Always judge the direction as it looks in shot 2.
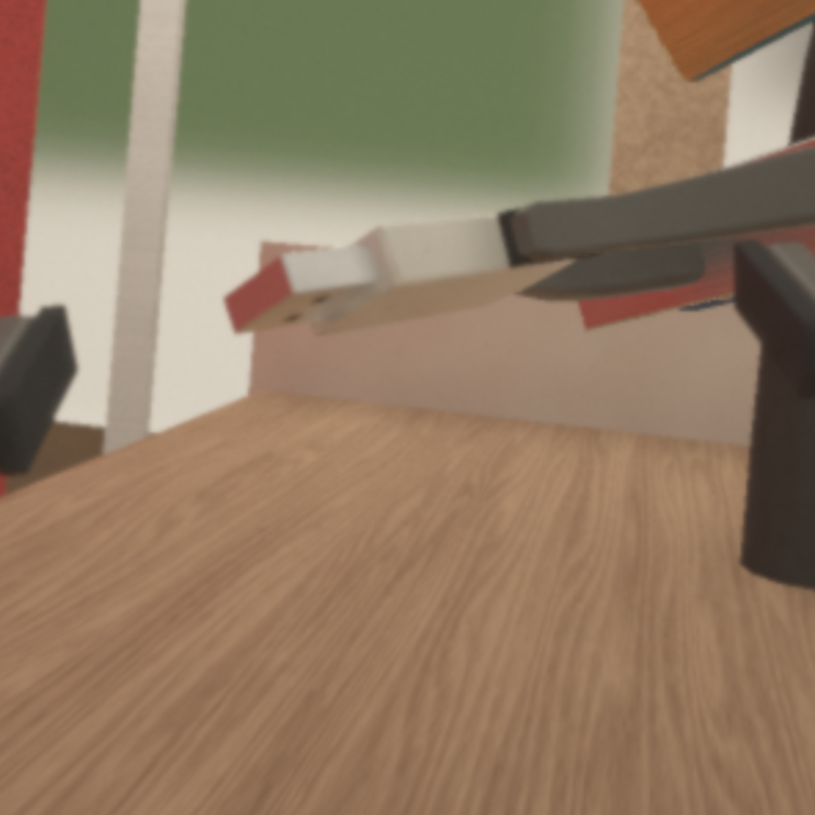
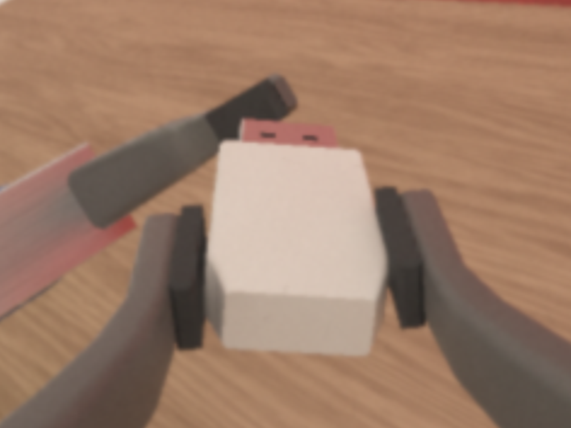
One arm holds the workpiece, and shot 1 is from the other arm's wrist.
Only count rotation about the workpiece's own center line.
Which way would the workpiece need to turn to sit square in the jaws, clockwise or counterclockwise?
Counterclockwise
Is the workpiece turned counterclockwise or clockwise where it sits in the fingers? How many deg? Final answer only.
10 degrees clockwise
